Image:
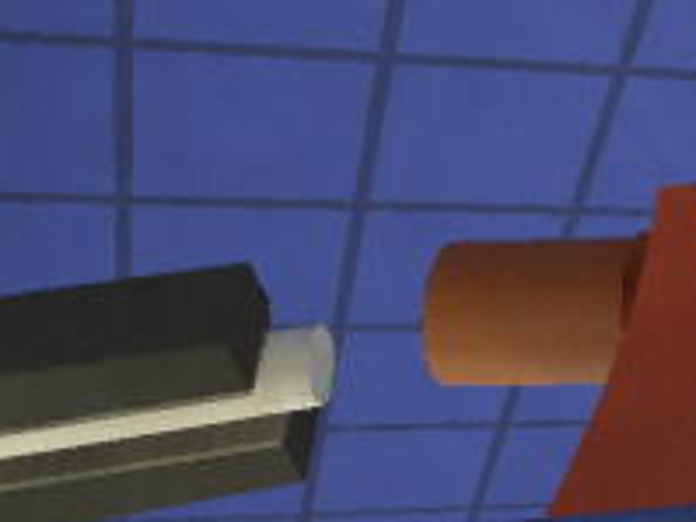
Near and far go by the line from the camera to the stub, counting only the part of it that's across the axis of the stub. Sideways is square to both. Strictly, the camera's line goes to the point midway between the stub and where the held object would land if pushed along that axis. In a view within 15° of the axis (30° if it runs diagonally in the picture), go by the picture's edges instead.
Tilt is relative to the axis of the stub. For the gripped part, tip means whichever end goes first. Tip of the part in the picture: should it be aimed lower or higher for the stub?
lower
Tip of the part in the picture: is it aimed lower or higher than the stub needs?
higher
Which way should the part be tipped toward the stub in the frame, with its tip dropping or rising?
dropping
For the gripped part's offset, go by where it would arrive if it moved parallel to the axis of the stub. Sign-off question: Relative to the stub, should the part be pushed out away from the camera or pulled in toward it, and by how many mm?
Out away from the camera, 3 mm
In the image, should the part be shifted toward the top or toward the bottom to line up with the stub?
Toward the bottom
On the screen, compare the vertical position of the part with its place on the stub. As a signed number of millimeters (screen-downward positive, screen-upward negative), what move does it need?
+3 mm
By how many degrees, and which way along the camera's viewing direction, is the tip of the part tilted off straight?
6.3° away from the camera
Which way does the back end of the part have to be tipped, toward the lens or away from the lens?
Away from the lens
